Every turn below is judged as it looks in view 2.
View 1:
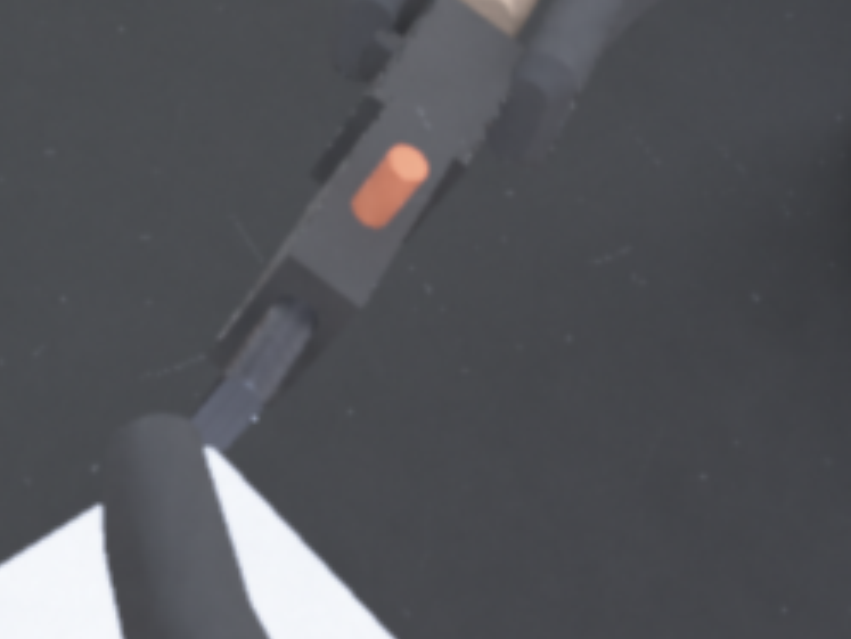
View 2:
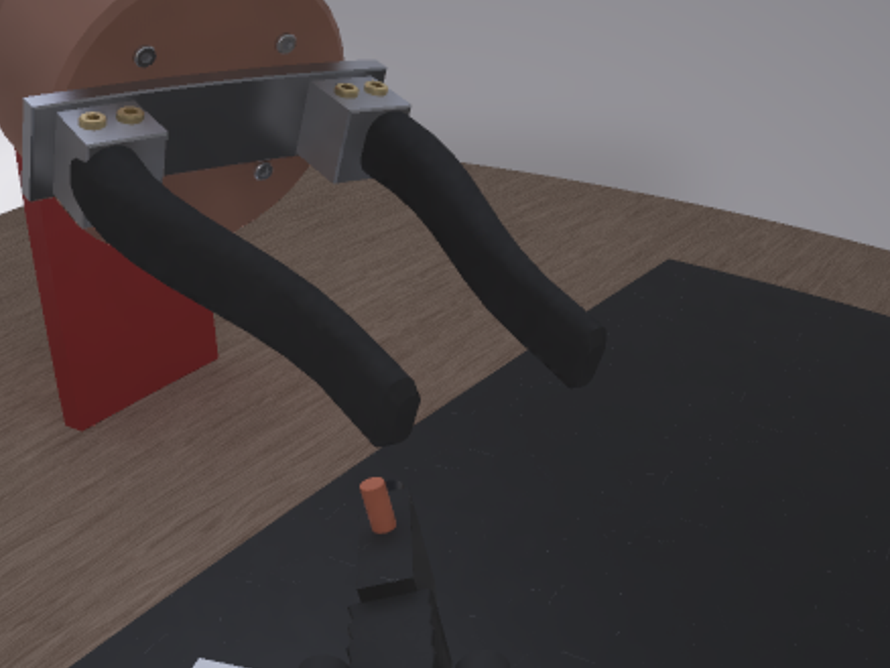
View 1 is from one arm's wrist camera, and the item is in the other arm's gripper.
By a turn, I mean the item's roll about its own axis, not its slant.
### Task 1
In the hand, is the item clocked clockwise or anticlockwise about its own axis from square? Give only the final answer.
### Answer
anticlockwise

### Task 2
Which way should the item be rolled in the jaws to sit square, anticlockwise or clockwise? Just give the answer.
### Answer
clockwise
